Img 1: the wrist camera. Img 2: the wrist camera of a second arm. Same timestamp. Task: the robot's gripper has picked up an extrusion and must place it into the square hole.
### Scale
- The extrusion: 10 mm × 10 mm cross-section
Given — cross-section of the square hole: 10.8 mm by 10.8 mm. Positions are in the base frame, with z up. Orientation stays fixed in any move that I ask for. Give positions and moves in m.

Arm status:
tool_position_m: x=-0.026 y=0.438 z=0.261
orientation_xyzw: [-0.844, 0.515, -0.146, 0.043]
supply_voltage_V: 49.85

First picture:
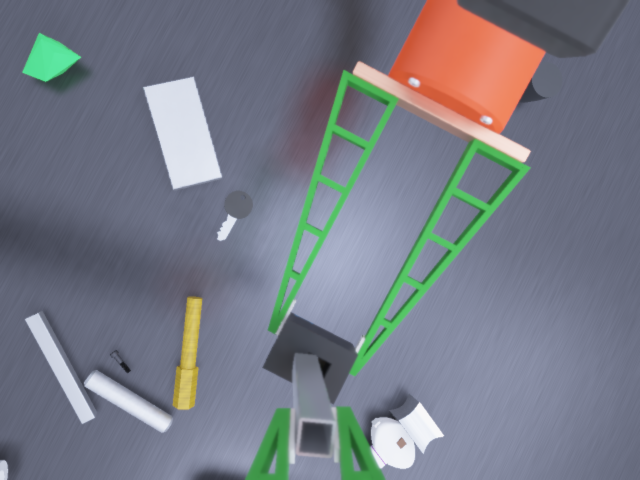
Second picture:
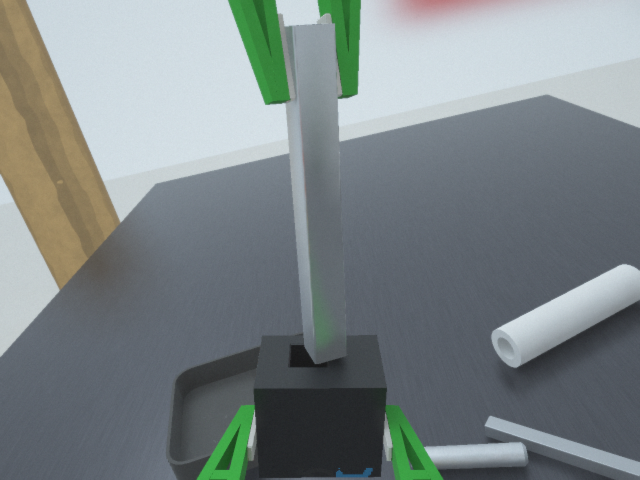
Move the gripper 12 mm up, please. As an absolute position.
x=-0.026 y=0.438 z=0.273
